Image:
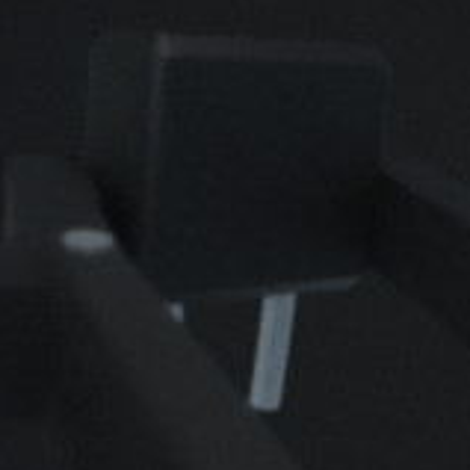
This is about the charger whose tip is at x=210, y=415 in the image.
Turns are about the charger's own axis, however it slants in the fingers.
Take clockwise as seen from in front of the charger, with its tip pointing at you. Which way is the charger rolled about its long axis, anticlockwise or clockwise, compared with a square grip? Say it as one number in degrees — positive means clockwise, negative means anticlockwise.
18.2
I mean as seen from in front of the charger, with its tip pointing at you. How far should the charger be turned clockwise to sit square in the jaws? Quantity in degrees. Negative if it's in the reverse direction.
-18.2
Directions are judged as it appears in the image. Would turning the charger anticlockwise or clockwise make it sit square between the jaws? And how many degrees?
18.2 degrees clockwise
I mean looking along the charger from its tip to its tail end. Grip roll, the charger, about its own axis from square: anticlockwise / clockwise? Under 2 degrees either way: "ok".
clockwise
